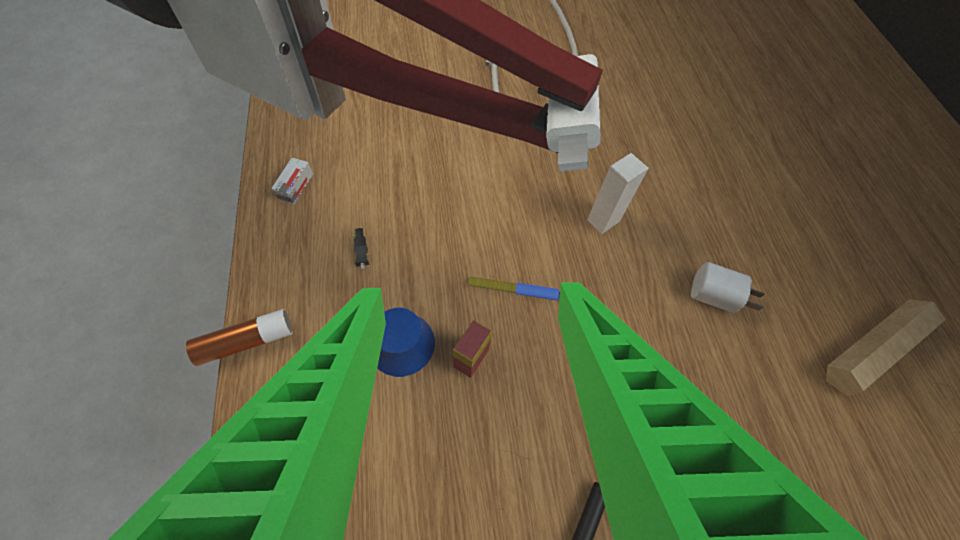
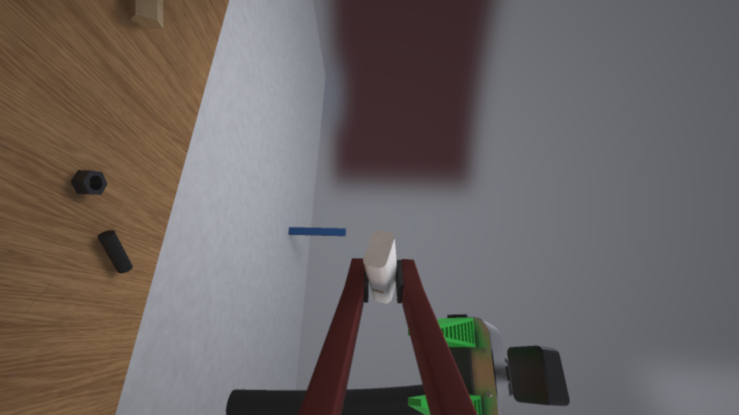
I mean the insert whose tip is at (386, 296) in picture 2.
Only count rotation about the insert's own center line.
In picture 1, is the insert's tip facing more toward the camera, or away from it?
Toward
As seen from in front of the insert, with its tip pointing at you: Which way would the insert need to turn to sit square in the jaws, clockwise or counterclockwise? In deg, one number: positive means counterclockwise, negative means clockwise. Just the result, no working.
-17
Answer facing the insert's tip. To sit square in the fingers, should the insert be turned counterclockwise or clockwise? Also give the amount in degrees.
Clockwise, 17 deg
